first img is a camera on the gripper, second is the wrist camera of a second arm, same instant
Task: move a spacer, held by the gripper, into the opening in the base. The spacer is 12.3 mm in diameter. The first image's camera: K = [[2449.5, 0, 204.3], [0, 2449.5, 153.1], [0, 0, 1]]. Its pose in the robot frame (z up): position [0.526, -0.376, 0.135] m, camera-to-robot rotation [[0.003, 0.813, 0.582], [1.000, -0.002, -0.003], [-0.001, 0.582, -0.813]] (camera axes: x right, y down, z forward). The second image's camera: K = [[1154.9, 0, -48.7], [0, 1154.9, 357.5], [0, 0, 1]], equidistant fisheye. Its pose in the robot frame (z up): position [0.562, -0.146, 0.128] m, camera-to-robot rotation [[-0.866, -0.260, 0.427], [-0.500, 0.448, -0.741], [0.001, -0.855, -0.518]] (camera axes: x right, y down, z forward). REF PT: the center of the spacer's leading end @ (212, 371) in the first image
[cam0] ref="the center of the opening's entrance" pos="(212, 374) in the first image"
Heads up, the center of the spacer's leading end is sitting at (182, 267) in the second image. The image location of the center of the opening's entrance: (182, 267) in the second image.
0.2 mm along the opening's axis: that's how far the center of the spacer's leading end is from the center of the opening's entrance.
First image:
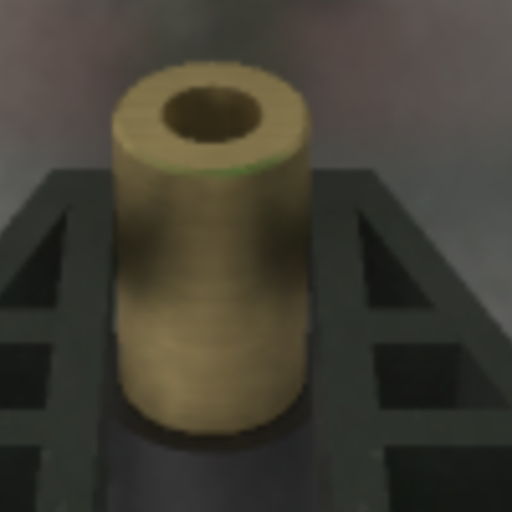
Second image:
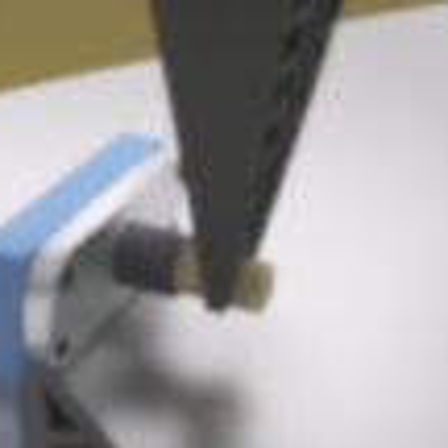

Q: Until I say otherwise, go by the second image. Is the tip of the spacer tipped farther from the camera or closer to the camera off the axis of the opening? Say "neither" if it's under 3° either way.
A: neither
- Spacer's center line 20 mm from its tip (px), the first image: (211, 125)
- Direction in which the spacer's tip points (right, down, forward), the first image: [0.00, 0.82, 0.58]
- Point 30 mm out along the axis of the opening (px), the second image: (306, 299)
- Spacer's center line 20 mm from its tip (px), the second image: (265, 288)
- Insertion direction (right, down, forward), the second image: [-0.87, -0.26, 0.43]
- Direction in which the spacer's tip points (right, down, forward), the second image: [-0.87, -0.26, 0.43]
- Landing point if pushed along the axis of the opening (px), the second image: (182, 267)
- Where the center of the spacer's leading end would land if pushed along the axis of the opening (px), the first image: (212, 373)
